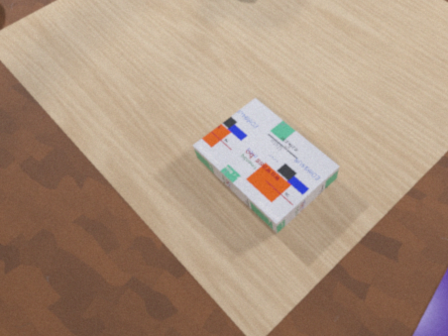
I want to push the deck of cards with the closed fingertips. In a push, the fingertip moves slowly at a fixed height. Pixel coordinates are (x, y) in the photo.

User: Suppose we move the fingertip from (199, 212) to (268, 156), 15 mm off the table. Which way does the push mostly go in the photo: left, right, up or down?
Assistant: right

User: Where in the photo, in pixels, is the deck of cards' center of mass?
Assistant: (265, 161)

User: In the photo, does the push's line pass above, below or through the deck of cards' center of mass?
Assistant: Through it

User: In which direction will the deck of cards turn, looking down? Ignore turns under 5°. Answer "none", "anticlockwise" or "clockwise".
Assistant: none
